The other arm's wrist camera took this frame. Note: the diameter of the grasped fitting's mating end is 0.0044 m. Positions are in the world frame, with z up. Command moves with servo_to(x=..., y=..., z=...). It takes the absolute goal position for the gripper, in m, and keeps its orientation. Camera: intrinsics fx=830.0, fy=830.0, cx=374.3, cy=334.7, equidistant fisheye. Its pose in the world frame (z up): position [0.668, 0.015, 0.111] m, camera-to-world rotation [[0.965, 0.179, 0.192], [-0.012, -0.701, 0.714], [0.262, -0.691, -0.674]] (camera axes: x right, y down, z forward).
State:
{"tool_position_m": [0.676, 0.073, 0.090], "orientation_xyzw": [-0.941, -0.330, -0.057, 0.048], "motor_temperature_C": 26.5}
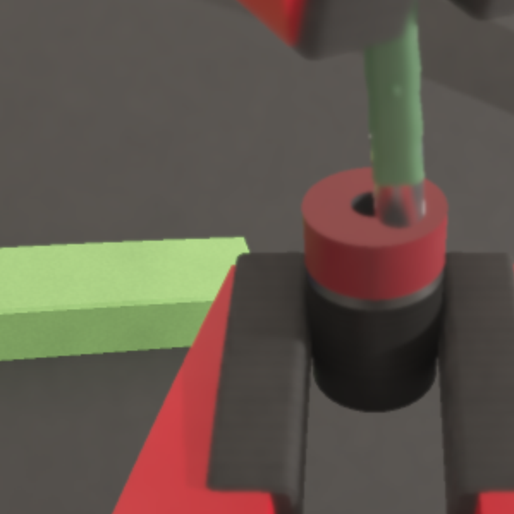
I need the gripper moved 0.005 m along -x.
servo_to(x=0.671, y=0.073, z=0.090)
